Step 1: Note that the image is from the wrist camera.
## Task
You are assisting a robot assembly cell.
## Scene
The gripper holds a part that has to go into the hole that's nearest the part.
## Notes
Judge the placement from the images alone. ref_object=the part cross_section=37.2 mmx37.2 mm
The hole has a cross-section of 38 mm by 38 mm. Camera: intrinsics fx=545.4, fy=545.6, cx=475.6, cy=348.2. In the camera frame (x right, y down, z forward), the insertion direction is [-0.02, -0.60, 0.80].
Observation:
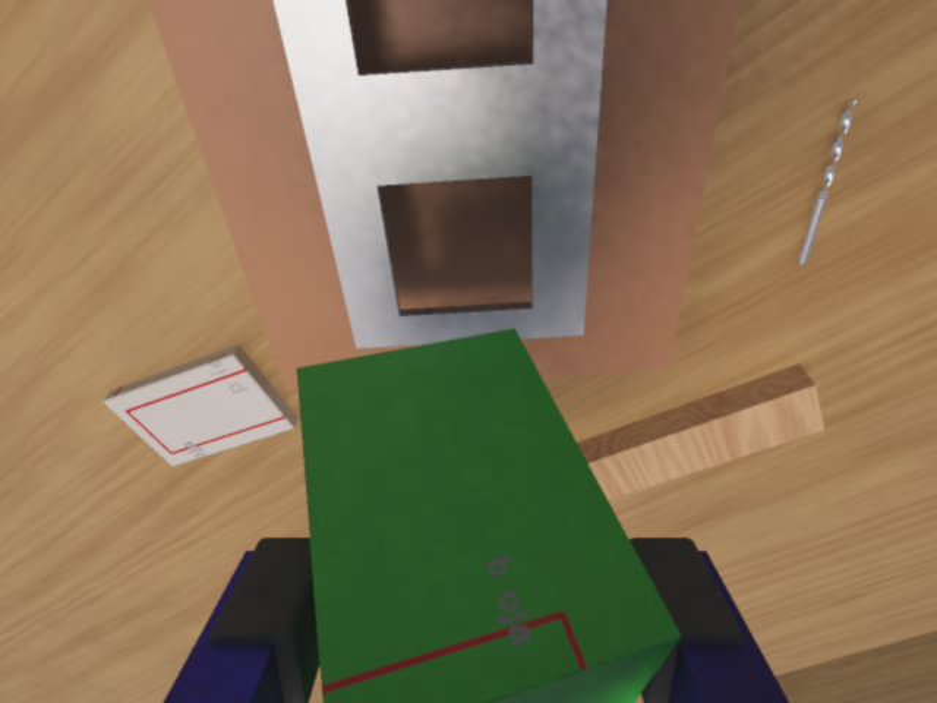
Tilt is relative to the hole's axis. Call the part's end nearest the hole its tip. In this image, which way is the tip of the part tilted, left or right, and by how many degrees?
Left, 16 degrees
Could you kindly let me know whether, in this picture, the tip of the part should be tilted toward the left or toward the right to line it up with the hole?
The tip should be tilted toward the right.
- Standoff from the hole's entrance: 5.44 cm
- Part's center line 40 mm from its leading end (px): (476, 631)
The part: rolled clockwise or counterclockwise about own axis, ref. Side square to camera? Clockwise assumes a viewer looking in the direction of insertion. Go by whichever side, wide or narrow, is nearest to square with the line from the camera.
Clockwise
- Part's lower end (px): (416, 418)
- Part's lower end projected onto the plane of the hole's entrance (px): (431, 278)
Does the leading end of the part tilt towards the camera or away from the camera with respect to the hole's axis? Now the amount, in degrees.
Towards, 5 degrees
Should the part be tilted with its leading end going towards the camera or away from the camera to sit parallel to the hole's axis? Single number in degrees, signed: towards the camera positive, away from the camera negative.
-5
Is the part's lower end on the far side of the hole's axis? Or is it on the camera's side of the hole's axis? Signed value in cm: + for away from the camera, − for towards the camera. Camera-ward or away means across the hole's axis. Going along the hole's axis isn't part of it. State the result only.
0.86
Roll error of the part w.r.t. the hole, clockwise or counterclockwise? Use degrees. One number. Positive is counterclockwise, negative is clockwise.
-4
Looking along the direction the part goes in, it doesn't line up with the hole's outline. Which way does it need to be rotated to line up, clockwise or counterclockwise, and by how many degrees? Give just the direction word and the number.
counterclockwise 4
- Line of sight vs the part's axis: 50 degrees
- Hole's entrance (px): (460, 251)
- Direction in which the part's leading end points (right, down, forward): [-0.29, -0.65, 0.71]
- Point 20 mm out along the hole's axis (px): (460, 290)
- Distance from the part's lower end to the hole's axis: 1.13 cm
